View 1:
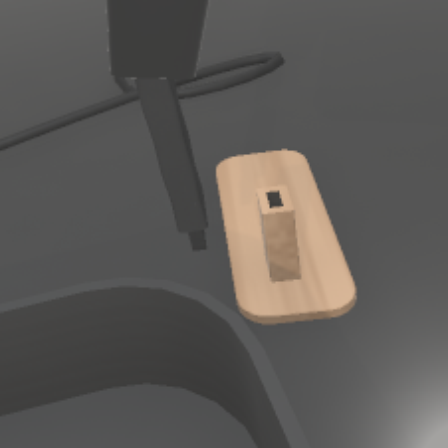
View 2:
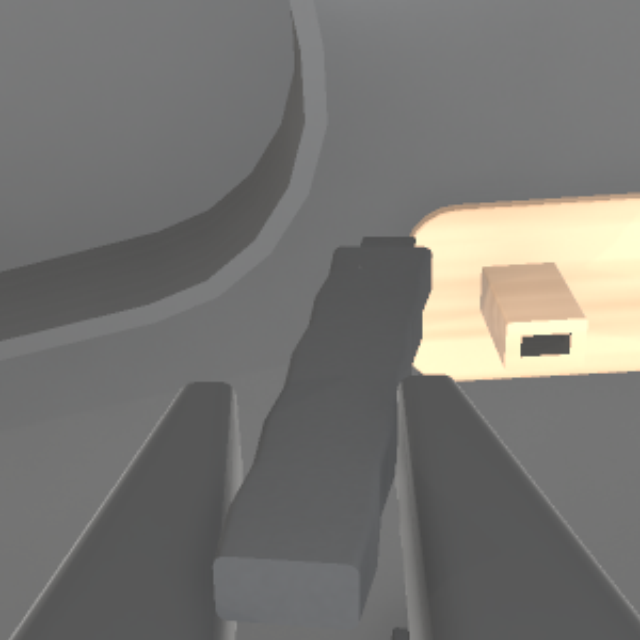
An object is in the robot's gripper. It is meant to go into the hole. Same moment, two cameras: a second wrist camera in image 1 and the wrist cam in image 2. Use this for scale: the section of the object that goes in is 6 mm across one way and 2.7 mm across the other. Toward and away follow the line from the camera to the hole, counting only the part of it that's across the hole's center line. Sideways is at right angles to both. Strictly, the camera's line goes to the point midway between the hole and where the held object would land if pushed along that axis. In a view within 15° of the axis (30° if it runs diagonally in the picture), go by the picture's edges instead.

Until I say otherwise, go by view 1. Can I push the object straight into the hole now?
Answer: Not yet. Swing the object's back end 3 degrees right and 12 degrees to the far side, pivoting on its tip. Move the object 1.7 cm right and 2.1 cm to the far side. Then guide it straight in.
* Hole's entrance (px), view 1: (274, 199)
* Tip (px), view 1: (198, 238)
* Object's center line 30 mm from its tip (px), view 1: (167, 124)
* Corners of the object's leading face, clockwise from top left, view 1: (190, 228), (203, 226), (207, 249), (193, 251)
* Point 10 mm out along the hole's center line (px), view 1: (269, 161)
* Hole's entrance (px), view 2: (545, 345)
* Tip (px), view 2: (389, 247)
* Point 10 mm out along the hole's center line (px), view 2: (562, 380)
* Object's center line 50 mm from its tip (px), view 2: (333, 434)
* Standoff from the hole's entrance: 0.7 cm
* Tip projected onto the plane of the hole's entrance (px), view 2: (383, 225)
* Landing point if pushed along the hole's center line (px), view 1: (203, 268)
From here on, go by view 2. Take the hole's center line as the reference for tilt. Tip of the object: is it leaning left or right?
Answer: Right.
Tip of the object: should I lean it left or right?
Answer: Left.
